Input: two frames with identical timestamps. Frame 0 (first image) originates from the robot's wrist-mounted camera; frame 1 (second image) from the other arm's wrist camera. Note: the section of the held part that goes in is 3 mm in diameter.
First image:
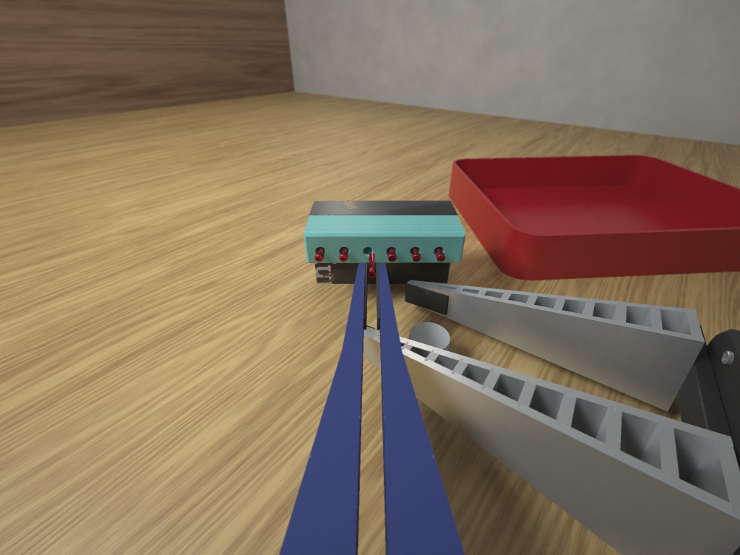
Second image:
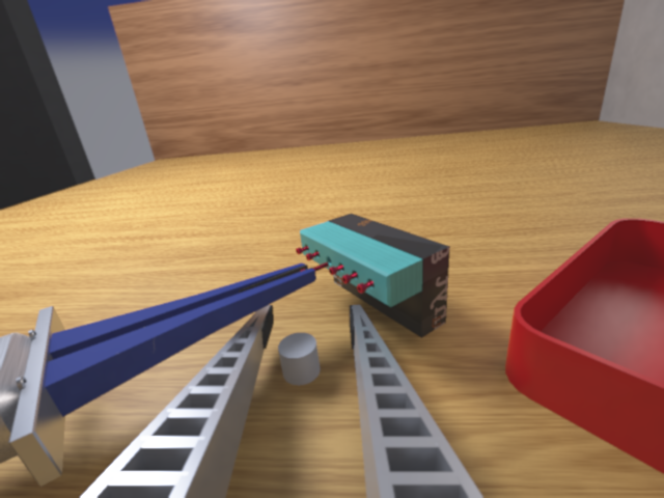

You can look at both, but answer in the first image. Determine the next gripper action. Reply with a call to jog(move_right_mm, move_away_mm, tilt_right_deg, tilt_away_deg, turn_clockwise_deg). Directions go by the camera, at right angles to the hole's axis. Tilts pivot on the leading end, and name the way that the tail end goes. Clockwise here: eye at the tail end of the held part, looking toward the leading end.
jog(-2.2, -0.9, 0, 0, 0)
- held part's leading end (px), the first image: [371, 255]
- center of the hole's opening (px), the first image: [367, 251]
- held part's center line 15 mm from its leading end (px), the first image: [371, 270]
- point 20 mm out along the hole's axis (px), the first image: [367, 272]
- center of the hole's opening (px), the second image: [328, 260]
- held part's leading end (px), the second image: [327, 264]
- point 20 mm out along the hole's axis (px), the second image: [299, 271]
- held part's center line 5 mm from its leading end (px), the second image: [320, 266]
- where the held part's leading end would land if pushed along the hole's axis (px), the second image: [330, 262]
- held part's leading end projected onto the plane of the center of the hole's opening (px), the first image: [371, 252]
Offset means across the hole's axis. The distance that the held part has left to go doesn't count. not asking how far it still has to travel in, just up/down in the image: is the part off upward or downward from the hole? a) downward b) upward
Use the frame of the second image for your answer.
a
